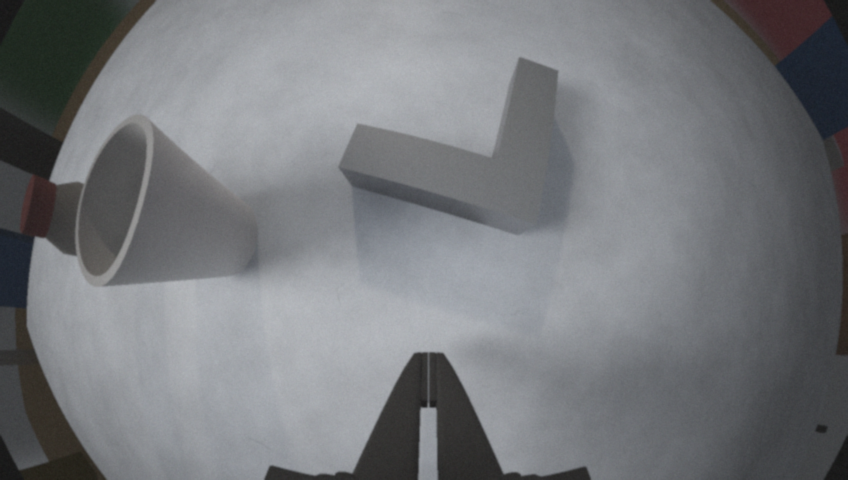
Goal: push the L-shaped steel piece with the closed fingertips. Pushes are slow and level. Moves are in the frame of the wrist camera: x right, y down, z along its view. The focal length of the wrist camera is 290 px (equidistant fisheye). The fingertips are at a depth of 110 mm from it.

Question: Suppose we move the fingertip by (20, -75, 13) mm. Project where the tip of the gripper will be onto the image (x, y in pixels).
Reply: (474, 173)

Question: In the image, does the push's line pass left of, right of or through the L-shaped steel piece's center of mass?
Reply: Through it

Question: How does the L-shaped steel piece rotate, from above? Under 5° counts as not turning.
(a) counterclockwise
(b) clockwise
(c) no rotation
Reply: c
